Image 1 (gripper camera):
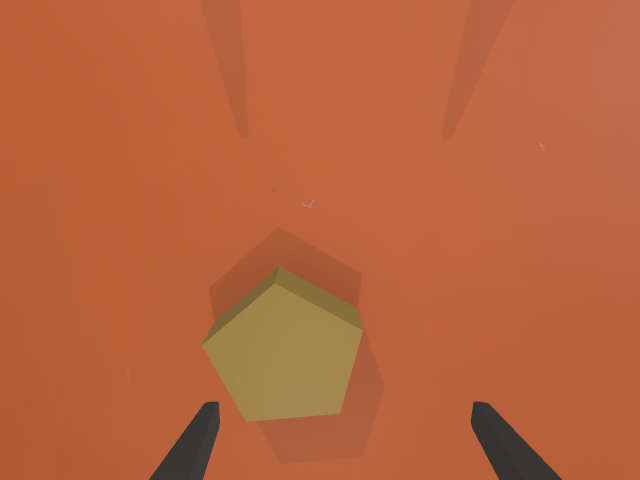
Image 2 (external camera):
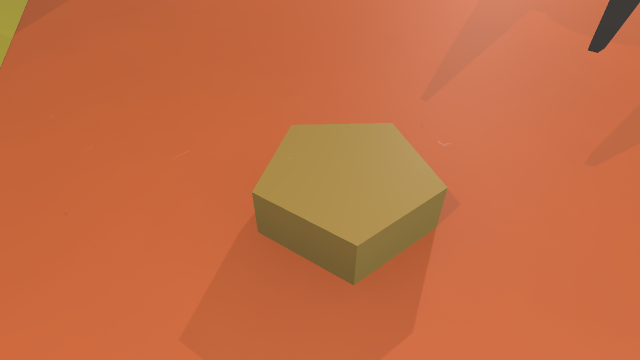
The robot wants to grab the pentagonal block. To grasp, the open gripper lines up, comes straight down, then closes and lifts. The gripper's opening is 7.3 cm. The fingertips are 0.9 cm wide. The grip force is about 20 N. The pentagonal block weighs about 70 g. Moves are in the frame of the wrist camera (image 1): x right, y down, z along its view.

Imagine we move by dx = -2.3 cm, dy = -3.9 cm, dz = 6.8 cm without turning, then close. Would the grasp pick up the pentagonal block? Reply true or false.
false

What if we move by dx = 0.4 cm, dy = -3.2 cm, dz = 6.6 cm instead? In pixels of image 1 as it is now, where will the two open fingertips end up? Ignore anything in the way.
(266, 277) and (423, 278)

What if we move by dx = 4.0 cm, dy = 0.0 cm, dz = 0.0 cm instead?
(358, 411) and (609, 411)

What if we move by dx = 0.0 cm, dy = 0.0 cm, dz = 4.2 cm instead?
(247, 363) and (429, 364)

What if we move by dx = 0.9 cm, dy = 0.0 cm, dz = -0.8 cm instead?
(246, 425) and (517, 425)
